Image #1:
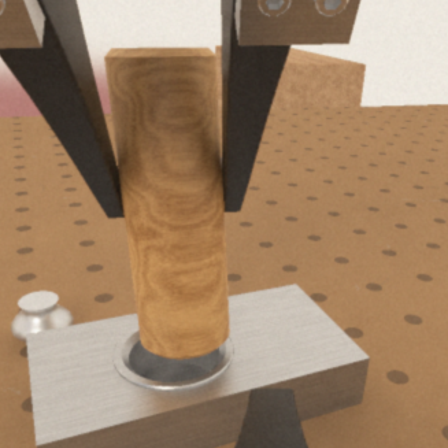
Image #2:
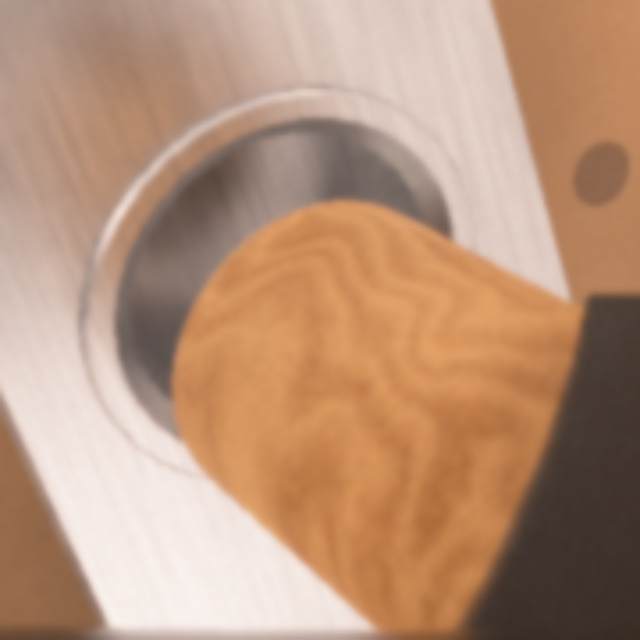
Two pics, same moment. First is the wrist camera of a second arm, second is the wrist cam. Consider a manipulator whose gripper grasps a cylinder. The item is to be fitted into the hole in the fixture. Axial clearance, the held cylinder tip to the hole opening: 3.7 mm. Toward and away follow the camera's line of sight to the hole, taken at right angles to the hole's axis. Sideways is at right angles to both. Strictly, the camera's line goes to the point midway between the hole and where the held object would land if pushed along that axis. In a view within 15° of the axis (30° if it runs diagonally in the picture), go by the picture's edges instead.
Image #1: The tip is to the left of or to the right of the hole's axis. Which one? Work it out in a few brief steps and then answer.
Tip at (186,338), hole at (174,348)
Gap along the axis ≈ 3.7 mm
Pushed straight in, it lands at (186,348)
Its miss has a component of 11.9 px right
Scale that way ≈ 3.24 px/mm
Offset = 11.9 / 3.24 = 3.7 mm
Answer: Right

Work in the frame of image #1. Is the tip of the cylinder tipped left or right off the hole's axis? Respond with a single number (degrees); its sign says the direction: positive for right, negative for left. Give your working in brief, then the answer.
Tip at (186,338)
50 mm back along its center line: (172,178)
If it were straight, that would be at (181,182)
The difference has a component of 8.8 px left
At about 3.8 px/mm, that's 8.8 / 3.8 = 2.3 mm
Its back end leans asin(2.3 / 50) = 3° that way, so its tip points right
Answer: 3

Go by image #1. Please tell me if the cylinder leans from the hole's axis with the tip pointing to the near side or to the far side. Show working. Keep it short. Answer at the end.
Tip at (186,338)
50 mm back along its center line: (172,178)
If it were straight, that would be at (181,182)
The difference has a component of 5.2 px to the far side
At about 1.17 px/mm, that's 5.2 / 1.17 = 4.4 mm
Its back end leans asin(4.4 / 50) = 5° that way, so its tip points to the near side
Answer: Near side
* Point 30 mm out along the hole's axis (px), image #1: (170,262)
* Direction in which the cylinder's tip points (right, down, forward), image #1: [0.01, 0.91, 0.41]
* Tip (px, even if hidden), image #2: (310,345)
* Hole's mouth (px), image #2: (295,290)
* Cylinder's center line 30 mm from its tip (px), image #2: (508,481)
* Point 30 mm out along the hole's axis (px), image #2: (456,442)
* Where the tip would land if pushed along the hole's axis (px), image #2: (293,328)

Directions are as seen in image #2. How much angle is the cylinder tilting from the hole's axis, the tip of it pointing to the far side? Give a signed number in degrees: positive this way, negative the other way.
-1
